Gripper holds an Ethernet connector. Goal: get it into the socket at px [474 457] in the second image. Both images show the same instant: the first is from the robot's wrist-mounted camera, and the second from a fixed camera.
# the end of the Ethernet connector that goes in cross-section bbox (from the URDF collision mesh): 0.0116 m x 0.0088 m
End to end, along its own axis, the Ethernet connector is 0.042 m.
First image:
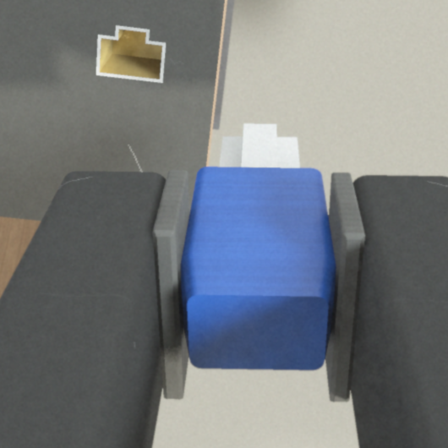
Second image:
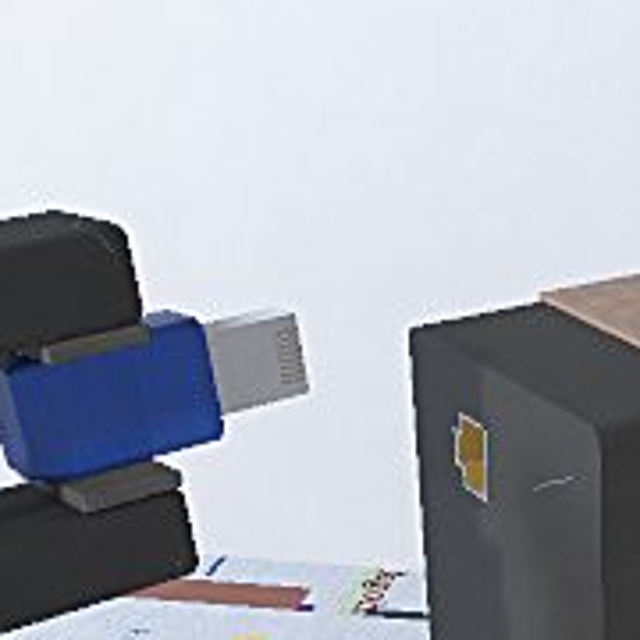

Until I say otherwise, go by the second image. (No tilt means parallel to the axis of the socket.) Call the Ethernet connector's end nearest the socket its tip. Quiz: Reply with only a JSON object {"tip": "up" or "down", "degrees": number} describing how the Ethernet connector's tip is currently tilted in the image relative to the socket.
{"tip": "up", "degrees": 3}
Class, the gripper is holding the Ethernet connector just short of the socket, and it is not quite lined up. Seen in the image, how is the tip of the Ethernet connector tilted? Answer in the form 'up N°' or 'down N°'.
up 3°
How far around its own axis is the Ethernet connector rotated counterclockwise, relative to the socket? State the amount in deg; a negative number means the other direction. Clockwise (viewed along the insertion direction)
+7
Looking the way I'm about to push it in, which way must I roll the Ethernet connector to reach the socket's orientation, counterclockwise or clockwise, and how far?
Clockwise, 7°.
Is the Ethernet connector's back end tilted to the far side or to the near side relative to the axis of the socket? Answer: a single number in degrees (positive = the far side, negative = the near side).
-4
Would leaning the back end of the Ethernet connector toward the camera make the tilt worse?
Yes
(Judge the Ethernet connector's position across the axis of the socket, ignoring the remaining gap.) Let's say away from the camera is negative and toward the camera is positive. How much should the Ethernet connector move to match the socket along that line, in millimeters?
-13.7 mm
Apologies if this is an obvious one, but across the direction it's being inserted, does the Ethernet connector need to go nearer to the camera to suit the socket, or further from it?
further
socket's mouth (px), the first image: [130, 59]
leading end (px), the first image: [259, 155]
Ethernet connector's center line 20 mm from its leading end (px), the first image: [258, 221]
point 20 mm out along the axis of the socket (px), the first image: [113, 88]
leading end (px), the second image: [292, 349]
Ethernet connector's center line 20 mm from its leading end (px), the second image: [164, 381]
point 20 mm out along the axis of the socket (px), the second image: [362, 484]
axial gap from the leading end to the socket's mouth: 31.2 mm
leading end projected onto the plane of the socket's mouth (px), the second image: [480, 312]
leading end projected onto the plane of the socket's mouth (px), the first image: [255, 96]
